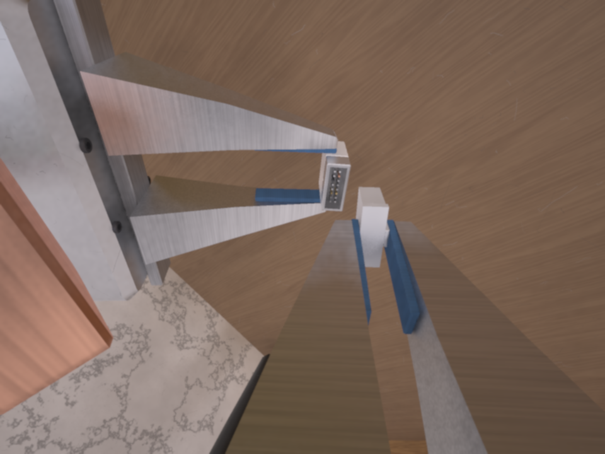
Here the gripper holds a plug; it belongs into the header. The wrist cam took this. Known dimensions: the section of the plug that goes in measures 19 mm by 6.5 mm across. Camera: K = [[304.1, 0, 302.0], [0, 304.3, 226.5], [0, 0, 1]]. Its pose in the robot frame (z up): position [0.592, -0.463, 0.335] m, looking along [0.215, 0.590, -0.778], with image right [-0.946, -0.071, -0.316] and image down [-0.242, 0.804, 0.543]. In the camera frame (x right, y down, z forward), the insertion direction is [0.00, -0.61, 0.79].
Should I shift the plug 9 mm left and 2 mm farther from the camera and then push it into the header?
No. Swing the plug's back end 2 degrees right and 8 degrees farther from the camera, pivoting on its leading end. Roll it 5 degrees clockwise, as seen from its back end. Then make that move, and push it straight in.
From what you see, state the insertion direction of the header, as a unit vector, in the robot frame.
[0.32, -0.03, -0.95]
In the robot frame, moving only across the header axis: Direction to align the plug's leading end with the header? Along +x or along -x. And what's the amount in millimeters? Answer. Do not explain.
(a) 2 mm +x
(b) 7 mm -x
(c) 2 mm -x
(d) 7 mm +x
d
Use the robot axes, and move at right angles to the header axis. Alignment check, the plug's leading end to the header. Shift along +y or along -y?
+y
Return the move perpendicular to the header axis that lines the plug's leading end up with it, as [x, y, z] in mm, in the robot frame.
[7.2, 5.2, 2.3]
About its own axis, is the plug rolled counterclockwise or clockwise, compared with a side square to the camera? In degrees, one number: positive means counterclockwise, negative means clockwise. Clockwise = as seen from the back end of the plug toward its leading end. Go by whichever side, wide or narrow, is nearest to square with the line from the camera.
-16
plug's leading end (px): [366, 213]
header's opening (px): [335, 189]
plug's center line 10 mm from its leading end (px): [369, 228]
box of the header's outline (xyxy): [324, 167, 347, 209]
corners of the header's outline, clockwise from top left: [330, 167], [347, 168], [340, 209], [324, 208]
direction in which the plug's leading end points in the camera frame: [0.08, -0.50, 0.86]
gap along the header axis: 24 mm
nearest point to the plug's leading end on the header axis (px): [341, 224]
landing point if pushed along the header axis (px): [356, 178]
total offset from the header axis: 9 mm
